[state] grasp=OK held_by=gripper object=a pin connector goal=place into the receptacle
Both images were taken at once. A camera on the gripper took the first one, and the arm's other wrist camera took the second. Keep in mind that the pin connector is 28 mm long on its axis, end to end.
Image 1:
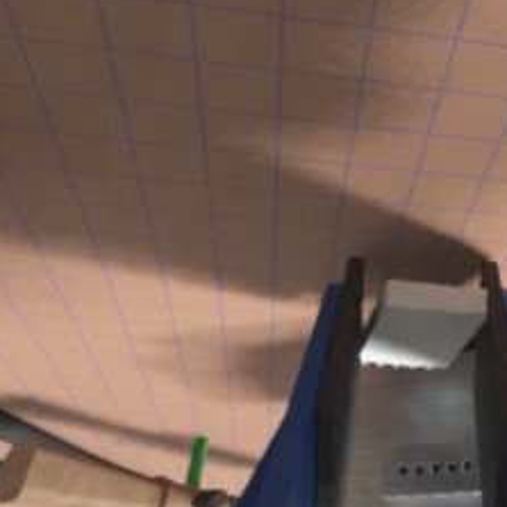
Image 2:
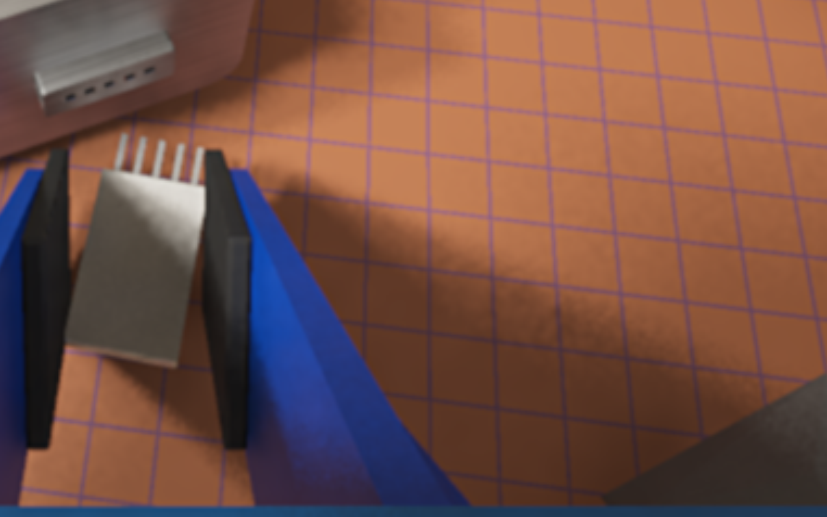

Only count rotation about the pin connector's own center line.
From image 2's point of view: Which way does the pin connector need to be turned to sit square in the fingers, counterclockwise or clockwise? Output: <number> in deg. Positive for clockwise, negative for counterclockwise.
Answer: 0
